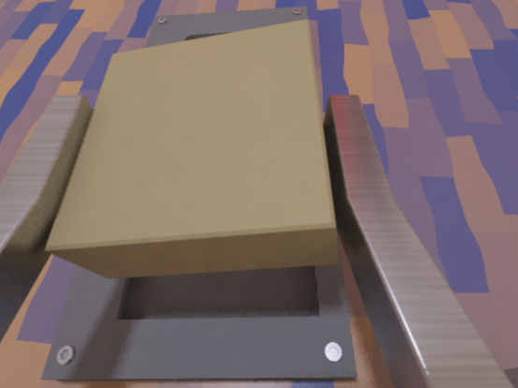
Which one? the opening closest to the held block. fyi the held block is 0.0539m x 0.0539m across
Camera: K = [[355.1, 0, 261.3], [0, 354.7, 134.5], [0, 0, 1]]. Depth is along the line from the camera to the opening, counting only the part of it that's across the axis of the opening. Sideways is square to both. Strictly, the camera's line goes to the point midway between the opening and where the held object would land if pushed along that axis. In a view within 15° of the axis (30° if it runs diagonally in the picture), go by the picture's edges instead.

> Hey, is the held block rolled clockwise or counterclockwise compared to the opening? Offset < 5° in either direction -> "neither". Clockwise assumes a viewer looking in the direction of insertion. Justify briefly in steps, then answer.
Across its leading end, its midline runs from (134, 178) to (323, 157)
Matched to the opening, that would run from (134, 178) to (323, 157)
So it's rolled about 0°
=> neither

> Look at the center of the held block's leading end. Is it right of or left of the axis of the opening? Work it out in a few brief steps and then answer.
Leading end at (224, 168), opening at (223, 221)
Gap along the axis ≈ 31.0 mm
Pushed straight in, it lands at (239, 217)
Its miss has a component of 16.7 px right
Scale that way ≈ 3.01 px/mm
Offset = 16.7 / 3.01 = 5.5 mm
=> Right
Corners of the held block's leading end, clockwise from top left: (151, 106), (314, 82), (336, 261), (112, 276)
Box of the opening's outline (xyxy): [116, 146, 320, 319]
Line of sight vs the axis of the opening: 26°
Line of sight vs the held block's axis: 35°
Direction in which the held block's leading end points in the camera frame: [0.21, 0.57, 0.80]
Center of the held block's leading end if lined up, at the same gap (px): (204, 173)
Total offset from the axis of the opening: 5.6 mm
